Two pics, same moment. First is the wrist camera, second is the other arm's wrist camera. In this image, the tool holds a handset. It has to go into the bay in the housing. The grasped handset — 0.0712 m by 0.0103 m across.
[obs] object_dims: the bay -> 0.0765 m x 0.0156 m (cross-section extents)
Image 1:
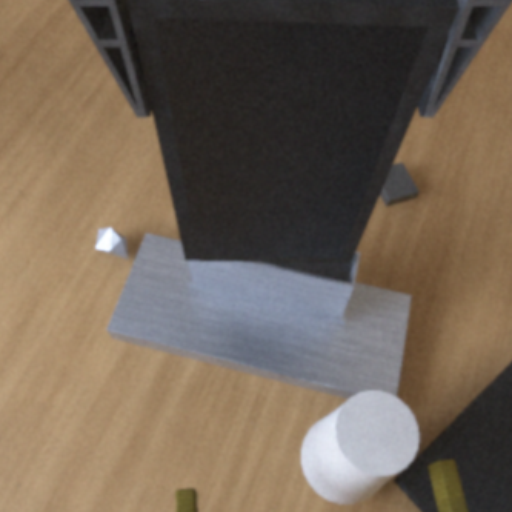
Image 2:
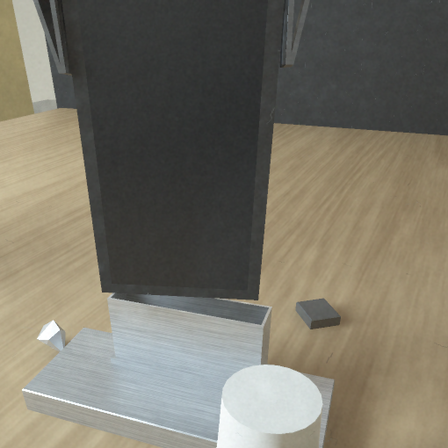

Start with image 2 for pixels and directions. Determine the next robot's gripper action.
Twist the handset 14 degrees clockwise, as seen from its back end. Move the handset 3.2 mm right and 6.6 mm away from the camera. Then guide it straight in.
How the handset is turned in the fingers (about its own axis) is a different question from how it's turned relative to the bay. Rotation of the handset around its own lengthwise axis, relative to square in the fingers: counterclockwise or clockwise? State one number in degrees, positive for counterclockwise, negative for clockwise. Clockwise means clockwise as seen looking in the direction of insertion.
0
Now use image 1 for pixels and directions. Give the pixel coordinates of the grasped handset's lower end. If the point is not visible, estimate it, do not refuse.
(268, 251)
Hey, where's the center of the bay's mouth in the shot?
(272, 249)
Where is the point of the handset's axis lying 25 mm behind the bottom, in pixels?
(271, 221)
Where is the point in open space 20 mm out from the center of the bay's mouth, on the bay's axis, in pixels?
(274, 226)
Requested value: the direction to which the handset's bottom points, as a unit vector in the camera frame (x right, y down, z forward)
[-0.04, 0.41, 0.91]
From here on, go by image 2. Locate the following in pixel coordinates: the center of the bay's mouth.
(187, 302)
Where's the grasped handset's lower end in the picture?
(180, 290)
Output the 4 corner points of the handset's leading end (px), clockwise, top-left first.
(107, 281), (258, 288), (258, 300), (101, 292)
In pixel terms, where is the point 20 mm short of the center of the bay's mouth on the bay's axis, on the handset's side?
(186, 265)
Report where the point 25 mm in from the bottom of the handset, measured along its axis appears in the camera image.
(179, 240)
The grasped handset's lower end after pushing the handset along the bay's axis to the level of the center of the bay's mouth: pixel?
(181, 309)
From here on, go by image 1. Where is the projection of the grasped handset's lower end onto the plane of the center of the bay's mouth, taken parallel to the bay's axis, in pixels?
(267, 263)
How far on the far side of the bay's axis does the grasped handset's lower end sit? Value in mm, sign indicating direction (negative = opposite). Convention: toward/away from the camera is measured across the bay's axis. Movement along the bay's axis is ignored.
-7.1
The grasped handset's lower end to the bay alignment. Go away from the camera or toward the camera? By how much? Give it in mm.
Away, 7.1 mm
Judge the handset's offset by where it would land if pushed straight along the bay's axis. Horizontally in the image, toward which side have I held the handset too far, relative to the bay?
The left.
